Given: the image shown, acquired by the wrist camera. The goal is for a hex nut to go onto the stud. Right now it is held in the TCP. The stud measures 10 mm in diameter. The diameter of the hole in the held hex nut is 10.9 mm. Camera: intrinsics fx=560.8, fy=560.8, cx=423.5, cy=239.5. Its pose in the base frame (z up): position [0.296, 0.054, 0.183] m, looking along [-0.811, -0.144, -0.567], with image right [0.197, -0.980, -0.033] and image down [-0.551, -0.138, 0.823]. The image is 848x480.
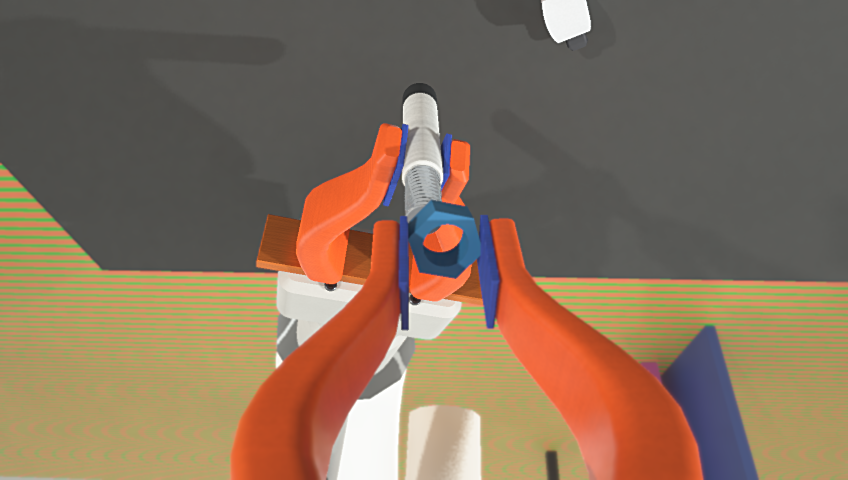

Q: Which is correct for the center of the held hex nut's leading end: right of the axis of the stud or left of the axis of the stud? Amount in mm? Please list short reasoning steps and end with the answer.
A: Leading end at [441, 232], stud at [424, 220]
Gap along the axis ≈ 3.1 mm
Pushed straight on, it lands at [440, 224]
Its miss has a component of 16.2 px right
Scale that way ≈ 3.95 px/mm
Offset = 16.2 / 3.95 = 4.1 mm
=> 4.1 mm right

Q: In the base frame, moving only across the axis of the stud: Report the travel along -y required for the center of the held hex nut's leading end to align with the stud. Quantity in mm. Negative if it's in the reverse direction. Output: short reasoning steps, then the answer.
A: Move right ≈ -4.1 mm, along [0.24, -0.97, -0.07]
Move farther from the camera ≈ -1.5 mm, along [-0.93, -0.25, 0.26]
y: -4.1 × -0.97 + -1.5 × -0.25 = 4.4 mm
=> -4.4

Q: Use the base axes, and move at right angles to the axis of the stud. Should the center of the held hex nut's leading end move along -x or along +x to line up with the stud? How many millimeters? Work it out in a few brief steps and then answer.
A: Move right ≈ -4.1 mm, along [0.24, -0.97, -0.07]
Move farther from the camera ≈ -1.5 mm, along [-0.93, -0.25, 0.26]
x: -4.1 × 0.24 + -1.5 × -0.93 = 0.4 mm
=> 0.4 mm +x

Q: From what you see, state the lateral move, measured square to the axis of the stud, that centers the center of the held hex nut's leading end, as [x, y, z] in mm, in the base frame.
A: [0.4, 4.3, -0.1]

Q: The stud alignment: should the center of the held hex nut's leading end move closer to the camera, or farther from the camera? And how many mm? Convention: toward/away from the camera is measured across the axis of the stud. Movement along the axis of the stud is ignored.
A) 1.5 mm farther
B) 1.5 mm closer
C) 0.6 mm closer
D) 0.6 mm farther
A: B

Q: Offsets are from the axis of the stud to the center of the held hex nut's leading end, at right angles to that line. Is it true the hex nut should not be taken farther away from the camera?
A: Yes

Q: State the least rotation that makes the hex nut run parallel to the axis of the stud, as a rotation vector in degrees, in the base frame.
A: [-2, -17, 0]

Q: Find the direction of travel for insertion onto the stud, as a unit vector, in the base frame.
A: [-0.27, 0.00, -0.96]

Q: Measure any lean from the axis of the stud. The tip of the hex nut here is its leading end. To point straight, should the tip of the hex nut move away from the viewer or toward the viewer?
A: toward

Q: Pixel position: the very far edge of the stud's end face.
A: [425, 235]

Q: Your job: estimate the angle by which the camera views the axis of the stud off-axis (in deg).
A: 38

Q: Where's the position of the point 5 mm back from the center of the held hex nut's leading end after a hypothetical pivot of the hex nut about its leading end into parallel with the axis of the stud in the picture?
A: [442, 245]
